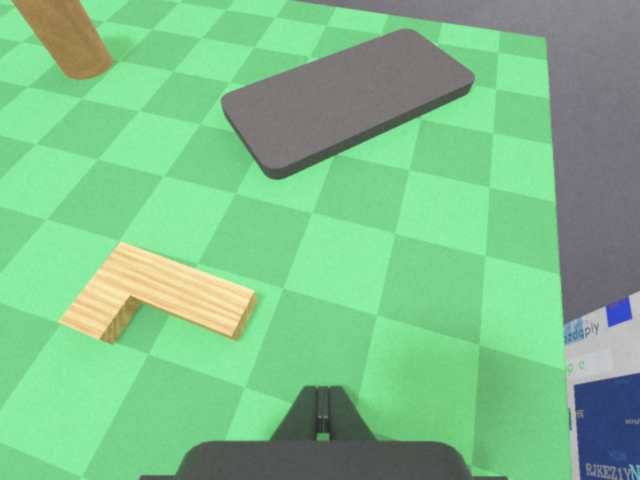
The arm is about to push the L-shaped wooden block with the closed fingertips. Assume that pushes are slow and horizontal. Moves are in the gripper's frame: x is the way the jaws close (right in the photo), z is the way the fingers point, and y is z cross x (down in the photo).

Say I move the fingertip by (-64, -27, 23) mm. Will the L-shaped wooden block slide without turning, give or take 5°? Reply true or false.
true

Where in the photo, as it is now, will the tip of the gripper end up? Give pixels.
(184, 309)
